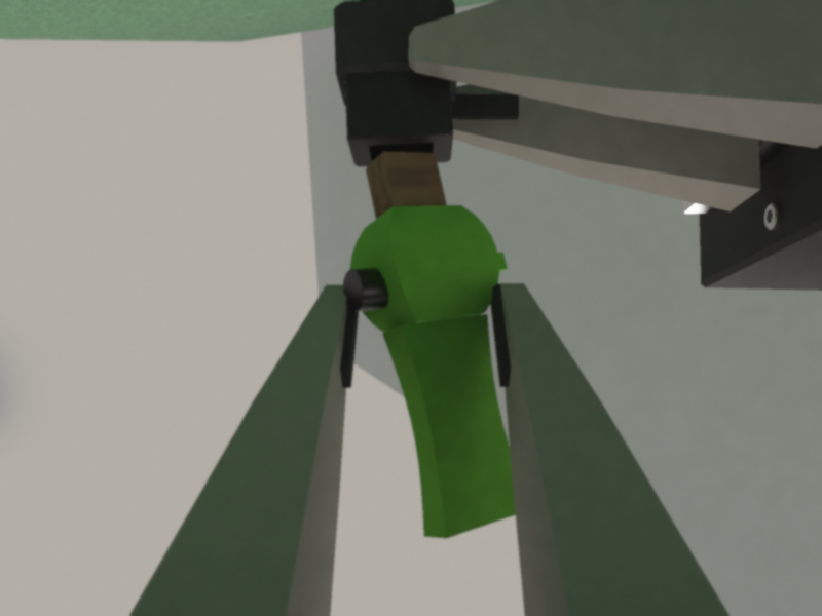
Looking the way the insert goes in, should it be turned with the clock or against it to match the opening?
Against it

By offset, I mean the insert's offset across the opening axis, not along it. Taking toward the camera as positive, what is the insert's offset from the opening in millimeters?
2 mm

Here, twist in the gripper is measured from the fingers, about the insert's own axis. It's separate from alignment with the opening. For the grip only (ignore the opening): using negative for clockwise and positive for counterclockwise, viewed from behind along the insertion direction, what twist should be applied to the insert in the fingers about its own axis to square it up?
31.9°

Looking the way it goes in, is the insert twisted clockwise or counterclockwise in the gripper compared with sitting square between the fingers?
It's twisted clockwise in the gripper.

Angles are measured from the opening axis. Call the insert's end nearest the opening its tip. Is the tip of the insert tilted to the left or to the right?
The tip is tilted to the left.

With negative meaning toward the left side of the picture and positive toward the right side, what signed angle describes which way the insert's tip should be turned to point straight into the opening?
+9.2°
